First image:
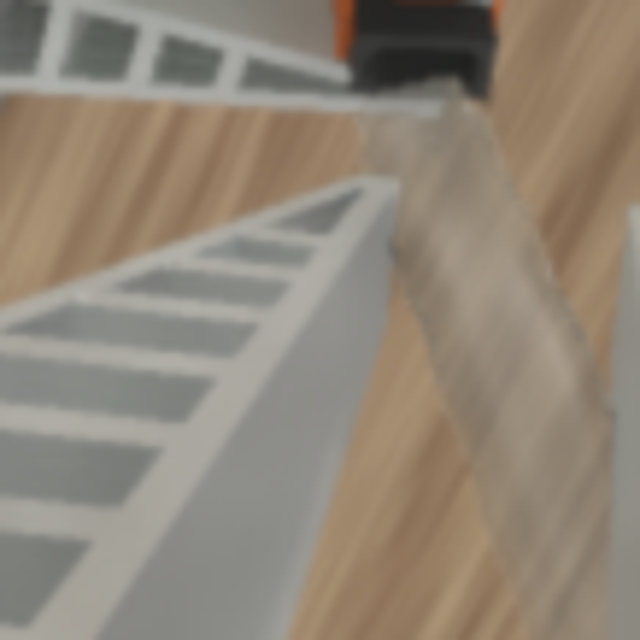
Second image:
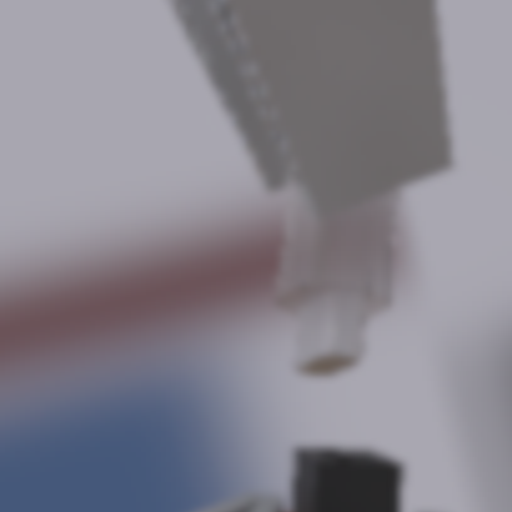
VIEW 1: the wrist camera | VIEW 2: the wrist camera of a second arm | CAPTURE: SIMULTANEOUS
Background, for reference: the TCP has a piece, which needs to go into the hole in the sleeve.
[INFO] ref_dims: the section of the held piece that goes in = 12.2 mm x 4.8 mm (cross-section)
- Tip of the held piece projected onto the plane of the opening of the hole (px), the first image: [403, 46]
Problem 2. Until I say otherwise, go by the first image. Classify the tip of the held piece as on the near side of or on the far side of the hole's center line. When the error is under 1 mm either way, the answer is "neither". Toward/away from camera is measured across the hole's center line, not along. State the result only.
Near side
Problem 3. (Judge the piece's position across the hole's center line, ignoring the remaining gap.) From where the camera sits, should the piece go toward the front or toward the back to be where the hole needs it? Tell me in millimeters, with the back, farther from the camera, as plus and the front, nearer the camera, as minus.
+3.7 mm
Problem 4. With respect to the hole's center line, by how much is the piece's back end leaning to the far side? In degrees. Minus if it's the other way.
6
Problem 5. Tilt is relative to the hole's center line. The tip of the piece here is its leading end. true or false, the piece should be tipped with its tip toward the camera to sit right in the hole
false
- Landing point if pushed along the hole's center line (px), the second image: [321, 454]
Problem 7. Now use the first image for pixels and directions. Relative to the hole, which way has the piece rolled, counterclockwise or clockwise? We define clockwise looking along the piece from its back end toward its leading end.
Counterclockwise
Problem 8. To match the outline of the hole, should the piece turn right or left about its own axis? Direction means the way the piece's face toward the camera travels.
Right
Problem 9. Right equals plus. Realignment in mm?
2.1 mm
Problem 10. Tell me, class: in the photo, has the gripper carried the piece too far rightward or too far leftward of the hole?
It has carried it too far leftward.
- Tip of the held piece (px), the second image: [327, 366]
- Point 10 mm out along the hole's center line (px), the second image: [352, 364]
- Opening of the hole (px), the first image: [423, 69]
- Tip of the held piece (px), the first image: [407, 101]
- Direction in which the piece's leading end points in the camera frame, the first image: [-0.35, -0.67, 0.66]
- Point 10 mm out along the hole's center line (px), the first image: [429, 126]
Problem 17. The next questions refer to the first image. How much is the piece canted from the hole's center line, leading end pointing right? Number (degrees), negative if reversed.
-12
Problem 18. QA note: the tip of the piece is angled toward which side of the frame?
Left
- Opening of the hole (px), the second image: [346, 453]
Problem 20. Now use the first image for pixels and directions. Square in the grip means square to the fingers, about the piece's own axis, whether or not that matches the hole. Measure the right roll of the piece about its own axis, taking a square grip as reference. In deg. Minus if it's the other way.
-4
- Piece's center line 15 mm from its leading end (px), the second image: [339, 235]
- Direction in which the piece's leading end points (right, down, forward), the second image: [-0.09, 0.98, -0.20]
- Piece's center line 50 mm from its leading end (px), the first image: [565, 499]
